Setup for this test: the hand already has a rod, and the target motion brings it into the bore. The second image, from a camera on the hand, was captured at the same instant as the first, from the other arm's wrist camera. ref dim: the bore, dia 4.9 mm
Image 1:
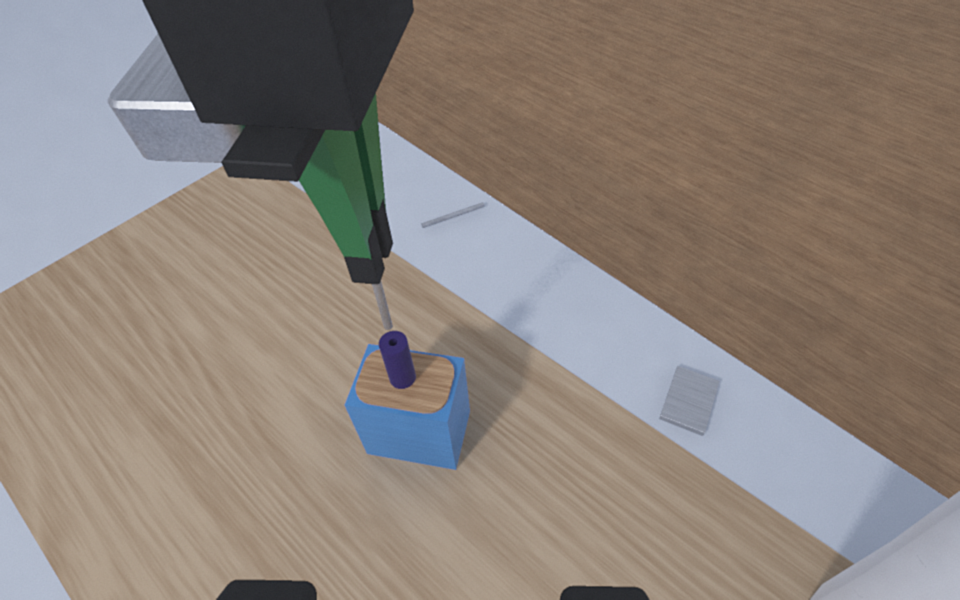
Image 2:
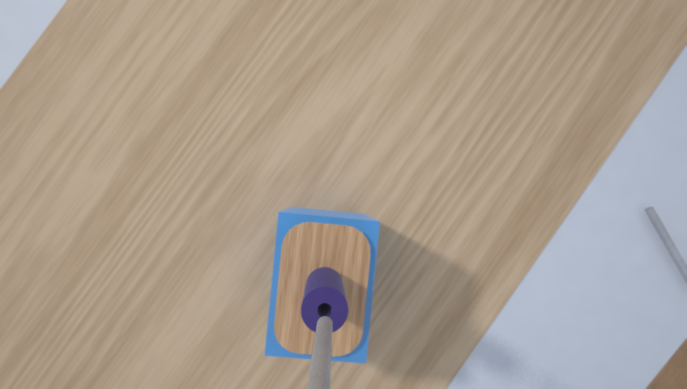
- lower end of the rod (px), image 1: (388, 326)
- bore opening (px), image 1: (392, 342)
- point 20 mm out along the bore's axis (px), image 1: (386, 320)
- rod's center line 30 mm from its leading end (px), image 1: (378, 291)
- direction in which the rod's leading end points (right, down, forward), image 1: [0.02, 0.60, 0.80]
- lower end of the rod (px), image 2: (324, 324)
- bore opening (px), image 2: (324, 310)
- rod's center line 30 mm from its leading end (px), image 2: (320, 369)
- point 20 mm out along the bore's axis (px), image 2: (324, 330)
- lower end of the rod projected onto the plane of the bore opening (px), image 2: (324, 310)
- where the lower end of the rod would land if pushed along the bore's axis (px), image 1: (392, 342)

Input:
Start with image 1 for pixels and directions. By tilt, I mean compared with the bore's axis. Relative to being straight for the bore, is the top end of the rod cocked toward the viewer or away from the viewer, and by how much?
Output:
Toward the viewer, 2°
